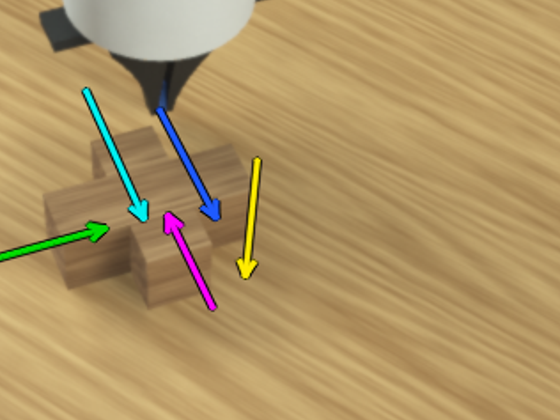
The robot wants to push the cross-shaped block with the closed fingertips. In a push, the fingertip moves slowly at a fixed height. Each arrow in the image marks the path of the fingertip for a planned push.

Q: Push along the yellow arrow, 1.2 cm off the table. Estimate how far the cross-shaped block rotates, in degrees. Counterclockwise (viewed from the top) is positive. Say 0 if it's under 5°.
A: -24
